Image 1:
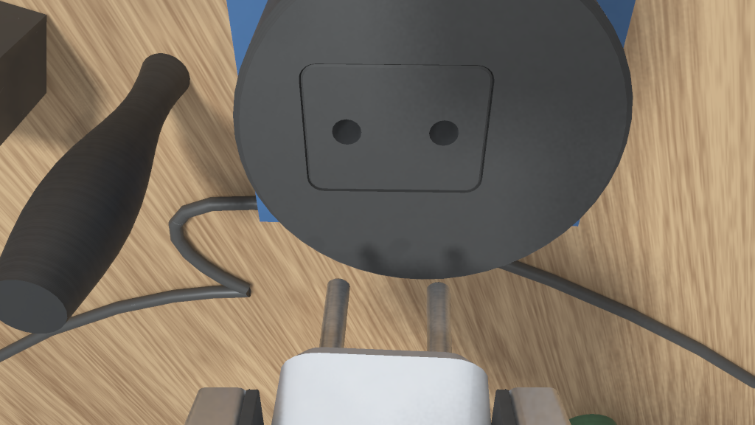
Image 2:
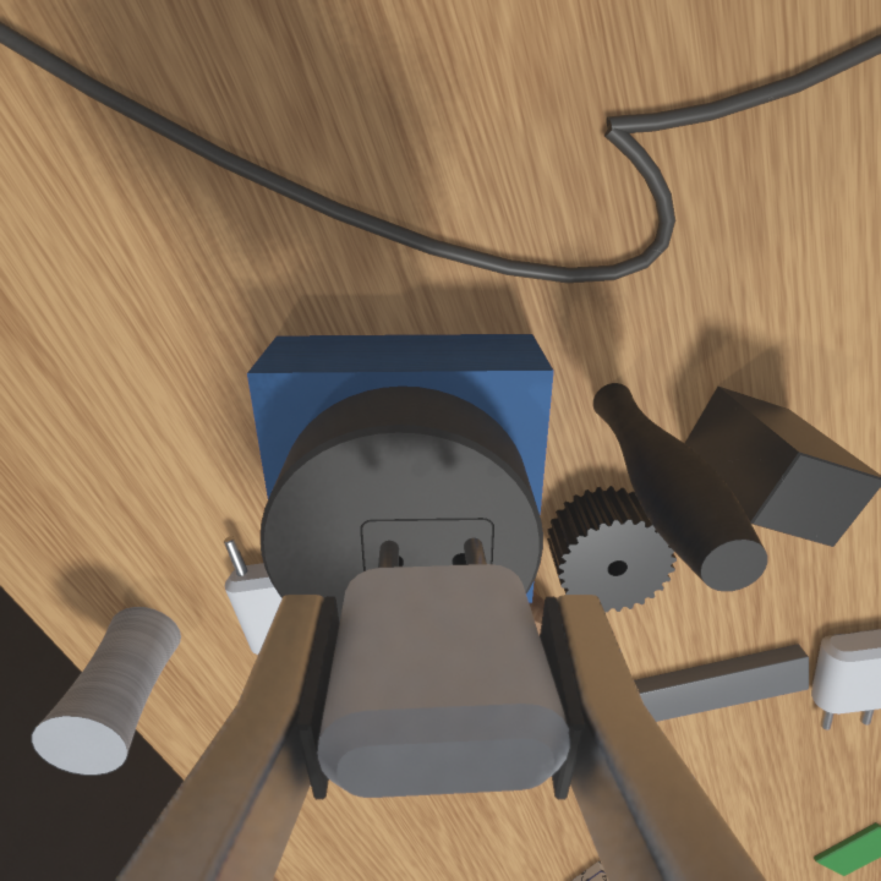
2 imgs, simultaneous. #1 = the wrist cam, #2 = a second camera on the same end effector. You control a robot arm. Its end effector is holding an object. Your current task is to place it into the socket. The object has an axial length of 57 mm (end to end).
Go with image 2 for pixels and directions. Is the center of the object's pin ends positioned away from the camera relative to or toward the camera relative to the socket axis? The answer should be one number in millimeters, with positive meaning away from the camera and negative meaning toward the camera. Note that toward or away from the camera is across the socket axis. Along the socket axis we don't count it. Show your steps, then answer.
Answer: Image 2: leading end at [431, 546], socket at [427, 561]
Image 1: leading end at [388, 285], socket at [395, 132]
Let g be the gap along the axis, d the offset away from image 2's camera, and s the offset to the right in image 2
s ≈ 0.9 mm
In image 2 it looks -3.4 mm out along the axis: 0.63 g + 0.78 d = -3.4
In image 1 it looks 29.0 mm out along the axis: 0.53 g - 0.85 d - 0.01 s = 29.0
Solving: g = 20.8 mm, d = -21.2 mm
Answer: -21.2
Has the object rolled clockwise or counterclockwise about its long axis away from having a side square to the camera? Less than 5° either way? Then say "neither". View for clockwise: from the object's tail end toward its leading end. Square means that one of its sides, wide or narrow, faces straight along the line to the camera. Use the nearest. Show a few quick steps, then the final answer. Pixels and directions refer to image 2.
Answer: Across its leading end, its midline runs from [380, 547] to [481, 544]
Square to the camera, that would run from [380, 550] to [481, 542]
So it's rolled about 3° clockwise
Answer: neither
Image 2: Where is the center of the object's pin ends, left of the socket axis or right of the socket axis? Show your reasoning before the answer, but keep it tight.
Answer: Leading end at [431, 546], socket at [427, 561]
Gap along the axis ≈ 20.7 mm
Pushed straight in, it lands at [430, 496]
Its miss has a component of 3.3 px right
Scale that way ≈ 3.72 px/mm
Offset = 3.3 / 3.72 = 0.9 mm
Answer: right
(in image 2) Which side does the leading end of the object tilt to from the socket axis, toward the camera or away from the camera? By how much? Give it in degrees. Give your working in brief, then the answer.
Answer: If it were straight, the object would be seen about 38° from end-on
It's seen about 31° from end-on
Its tail end leans 38 - 31 = 7° toward the camera, so its leading end points away from the camera
Answer: away, 7°
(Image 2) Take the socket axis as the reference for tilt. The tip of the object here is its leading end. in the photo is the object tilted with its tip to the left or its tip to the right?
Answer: left
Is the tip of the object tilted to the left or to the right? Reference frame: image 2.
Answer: The tip is tilted to the left.
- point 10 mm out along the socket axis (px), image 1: [395, 161]
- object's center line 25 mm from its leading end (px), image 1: [382, 406]
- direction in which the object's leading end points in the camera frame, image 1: [0.05, -0.72, 0.70]
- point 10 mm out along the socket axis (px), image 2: [428, 586]
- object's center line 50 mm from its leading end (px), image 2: [443, 724]
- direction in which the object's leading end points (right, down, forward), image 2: [-0.05, -0.35, 0.94]
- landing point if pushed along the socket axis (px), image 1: [389, 216]
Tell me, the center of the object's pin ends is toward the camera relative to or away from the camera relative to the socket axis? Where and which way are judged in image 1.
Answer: away
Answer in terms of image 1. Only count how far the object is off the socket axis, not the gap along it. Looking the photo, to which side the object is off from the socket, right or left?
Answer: Left
